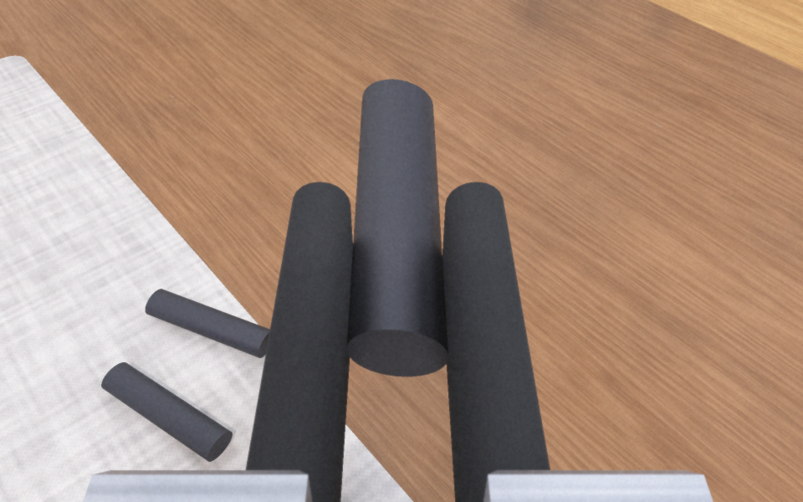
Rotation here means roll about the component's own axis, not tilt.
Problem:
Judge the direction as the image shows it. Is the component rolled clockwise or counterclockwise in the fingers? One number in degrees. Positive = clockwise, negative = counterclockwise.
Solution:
18
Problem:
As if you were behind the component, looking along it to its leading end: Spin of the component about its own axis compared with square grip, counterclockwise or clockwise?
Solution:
clockwise
